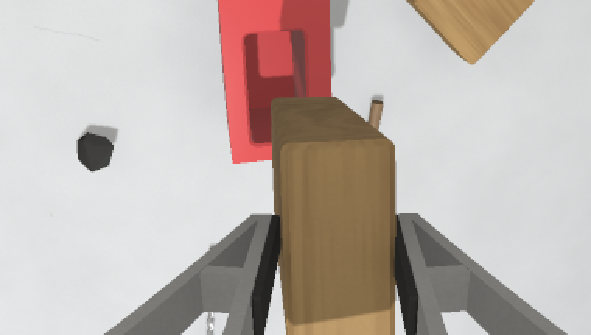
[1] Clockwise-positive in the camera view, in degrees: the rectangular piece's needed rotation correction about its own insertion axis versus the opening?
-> -3°
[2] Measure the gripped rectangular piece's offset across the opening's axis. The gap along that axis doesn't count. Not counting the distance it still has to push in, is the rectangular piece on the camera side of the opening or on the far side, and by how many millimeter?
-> On the far side, 10 mm.
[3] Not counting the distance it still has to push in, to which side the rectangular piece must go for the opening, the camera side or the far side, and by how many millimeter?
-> To the camera side, 10 mm.
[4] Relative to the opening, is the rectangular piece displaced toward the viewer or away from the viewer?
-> Away from the viewer
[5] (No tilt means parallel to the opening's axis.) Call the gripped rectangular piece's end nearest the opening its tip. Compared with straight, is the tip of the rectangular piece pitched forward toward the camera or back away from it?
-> The tip is pitched back away from the camera.
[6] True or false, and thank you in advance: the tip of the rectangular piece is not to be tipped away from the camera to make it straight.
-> True
